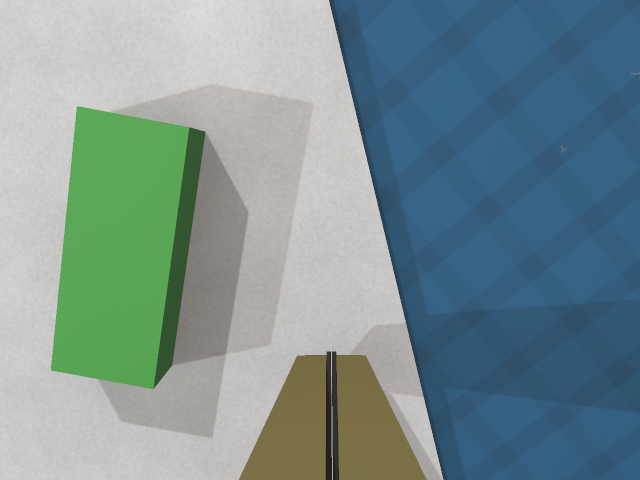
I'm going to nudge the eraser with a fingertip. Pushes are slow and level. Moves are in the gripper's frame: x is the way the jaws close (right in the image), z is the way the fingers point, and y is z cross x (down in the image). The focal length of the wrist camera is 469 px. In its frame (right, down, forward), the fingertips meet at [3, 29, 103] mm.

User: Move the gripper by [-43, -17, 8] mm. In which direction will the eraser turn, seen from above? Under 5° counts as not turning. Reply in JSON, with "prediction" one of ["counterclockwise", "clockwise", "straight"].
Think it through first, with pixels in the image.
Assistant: The push goes from [331, 371] to [131, 289].
In the image, it goes mostly left.
The center of mass is at [129, 249].
The push's line passes below the center of mass.
Pushing left, below the center of mass, turns it clockwise.
Answer: {"prediction": "clockwise"}
